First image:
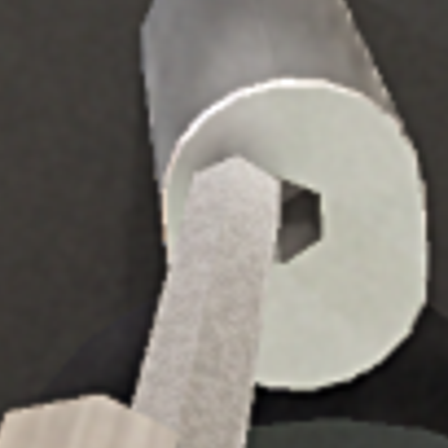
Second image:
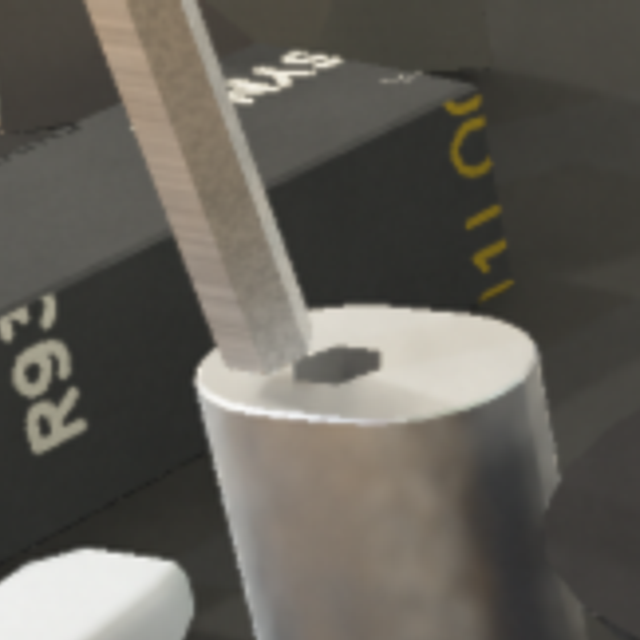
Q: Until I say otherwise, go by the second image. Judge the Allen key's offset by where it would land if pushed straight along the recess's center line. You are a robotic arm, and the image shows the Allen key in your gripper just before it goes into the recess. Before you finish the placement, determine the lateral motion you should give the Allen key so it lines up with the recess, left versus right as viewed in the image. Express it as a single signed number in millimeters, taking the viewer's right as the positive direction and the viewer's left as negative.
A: +5.3 mm
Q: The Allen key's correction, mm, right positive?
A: 5.3 mm
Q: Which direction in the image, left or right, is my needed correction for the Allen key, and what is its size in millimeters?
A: Right, 5.3 mm
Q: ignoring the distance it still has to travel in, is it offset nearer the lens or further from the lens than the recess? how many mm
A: nearer the lens, 0.8 mm
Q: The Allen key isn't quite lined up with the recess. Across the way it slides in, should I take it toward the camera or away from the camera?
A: away
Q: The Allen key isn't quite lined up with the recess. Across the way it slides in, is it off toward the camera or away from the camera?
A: toward
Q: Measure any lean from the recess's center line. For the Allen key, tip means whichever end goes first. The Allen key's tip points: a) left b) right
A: b
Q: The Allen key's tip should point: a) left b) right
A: a
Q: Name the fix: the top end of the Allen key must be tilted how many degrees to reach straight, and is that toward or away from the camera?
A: 9 degrees away from the camera
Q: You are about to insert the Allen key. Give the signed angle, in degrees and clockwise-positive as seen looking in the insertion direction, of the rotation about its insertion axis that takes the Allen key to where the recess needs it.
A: -7°
